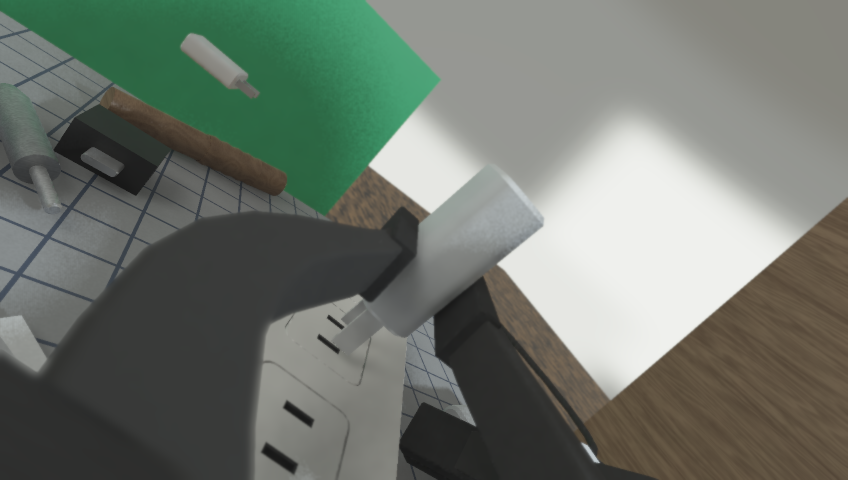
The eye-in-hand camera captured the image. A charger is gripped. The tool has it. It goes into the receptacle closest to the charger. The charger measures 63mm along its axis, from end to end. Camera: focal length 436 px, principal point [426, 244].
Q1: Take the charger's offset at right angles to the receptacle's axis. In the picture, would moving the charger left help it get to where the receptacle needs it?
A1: Yes
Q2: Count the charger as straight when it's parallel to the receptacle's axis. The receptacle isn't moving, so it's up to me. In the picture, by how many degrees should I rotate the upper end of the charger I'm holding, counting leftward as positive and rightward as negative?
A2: 6.2°
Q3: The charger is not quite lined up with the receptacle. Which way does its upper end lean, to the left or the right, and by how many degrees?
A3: To the right, 6.2°
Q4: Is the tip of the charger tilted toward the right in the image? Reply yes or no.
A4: no
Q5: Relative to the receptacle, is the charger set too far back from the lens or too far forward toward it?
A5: Too far forward toward the lens, 3.0 mm.
